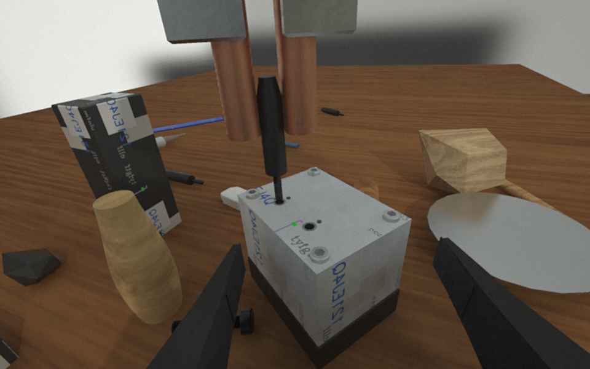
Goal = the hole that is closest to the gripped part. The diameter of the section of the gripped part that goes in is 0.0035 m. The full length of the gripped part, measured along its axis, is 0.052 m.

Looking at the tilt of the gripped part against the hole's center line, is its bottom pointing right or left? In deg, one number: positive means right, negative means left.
0
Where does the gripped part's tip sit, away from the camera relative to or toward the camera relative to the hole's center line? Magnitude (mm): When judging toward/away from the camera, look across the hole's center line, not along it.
2.1 mm away
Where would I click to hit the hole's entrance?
(279, 201)
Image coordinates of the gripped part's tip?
(279, 199)
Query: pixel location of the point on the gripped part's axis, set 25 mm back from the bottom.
(274, 147)
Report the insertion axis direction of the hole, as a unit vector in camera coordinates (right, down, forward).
[0.05, 0.87, 0.50]
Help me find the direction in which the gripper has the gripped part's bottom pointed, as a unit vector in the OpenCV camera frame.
[0.05, 0.87, 0.50]
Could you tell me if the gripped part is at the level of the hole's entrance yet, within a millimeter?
Yes
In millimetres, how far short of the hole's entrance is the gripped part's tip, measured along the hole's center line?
0.2 mm
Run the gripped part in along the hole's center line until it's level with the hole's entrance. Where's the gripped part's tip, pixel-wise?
(279, 199)
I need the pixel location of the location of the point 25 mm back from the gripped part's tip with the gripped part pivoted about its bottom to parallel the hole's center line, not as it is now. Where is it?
(274, 147)
